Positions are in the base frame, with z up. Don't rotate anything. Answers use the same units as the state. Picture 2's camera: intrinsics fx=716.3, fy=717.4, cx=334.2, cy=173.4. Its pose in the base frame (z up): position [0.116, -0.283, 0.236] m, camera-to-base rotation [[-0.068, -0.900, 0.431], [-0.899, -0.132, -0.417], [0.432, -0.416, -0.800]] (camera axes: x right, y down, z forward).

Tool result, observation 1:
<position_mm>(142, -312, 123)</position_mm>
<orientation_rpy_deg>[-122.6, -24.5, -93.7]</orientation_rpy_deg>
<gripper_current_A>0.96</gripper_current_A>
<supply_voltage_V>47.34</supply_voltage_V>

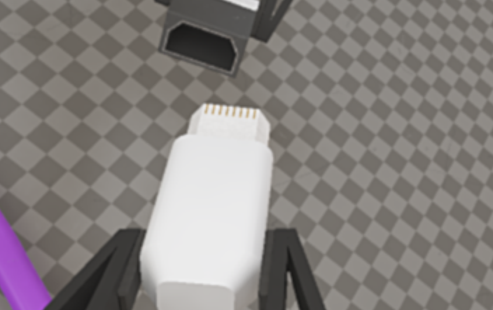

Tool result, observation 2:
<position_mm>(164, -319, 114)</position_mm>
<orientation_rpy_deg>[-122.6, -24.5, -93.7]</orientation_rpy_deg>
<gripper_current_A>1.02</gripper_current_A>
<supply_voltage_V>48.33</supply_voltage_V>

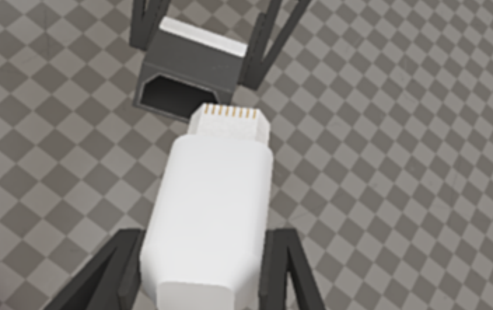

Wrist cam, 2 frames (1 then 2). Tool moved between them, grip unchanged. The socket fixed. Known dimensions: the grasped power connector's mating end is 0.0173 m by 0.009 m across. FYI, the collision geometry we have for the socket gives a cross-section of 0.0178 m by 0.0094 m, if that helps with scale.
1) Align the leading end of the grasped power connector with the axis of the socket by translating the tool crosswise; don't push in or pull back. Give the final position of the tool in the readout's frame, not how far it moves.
(167, -308, 112)

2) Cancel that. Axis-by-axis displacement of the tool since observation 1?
(22, -7, -9)
